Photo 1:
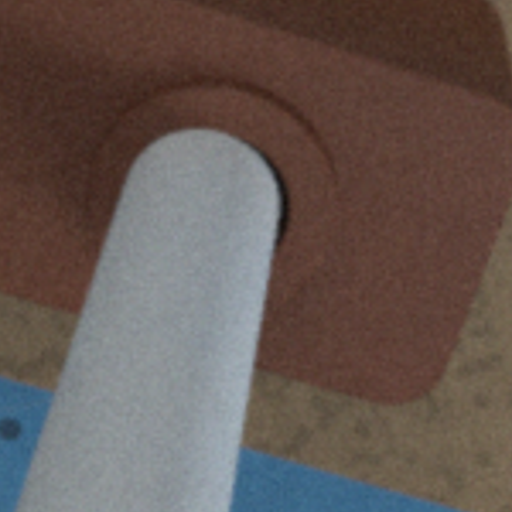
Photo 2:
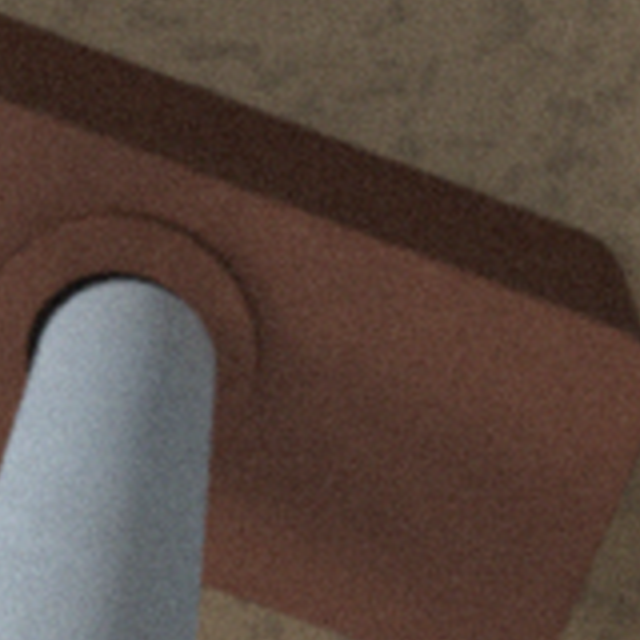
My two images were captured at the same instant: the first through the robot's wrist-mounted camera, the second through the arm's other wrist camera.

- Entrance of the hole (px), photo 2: [115, 358]
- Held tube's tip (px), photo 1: [201, 202]
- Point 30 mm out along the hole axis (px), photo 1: [196, 305]
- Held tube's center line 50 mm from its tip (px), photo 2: [98, 515]
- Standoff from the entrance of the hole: 0.5 mm
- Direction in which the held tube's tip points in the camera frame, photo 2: [-0.02, -0.25, 0.97]
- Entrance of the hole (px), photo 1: [211, 207]

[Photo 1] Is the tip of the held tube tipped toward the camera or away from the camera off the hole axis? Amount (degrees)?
Toward, 1 degree

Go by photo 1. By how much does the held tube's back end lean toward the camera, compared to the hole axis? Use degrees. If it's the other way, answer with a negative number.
-1

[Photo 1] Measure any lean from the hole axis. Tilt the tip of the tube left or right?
Left

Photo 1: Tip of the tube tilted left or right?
Right
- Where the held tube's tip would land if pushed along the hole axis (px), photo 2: [126, 366]
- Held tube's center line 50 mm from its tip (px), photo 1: [155, 383]
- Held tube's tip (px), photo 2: [126, 367]
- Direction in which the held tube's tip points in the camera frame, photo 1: [0.06, -0.43, 0.90]

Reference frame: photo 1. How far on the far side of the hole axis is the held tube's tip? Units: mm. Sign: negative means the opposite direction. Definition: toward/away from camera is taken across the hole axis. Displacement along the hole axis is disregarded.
-0.7
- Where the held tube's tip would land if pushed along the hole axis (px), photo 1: [201, 201]
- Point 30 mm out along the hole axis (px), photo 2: [88, 442]
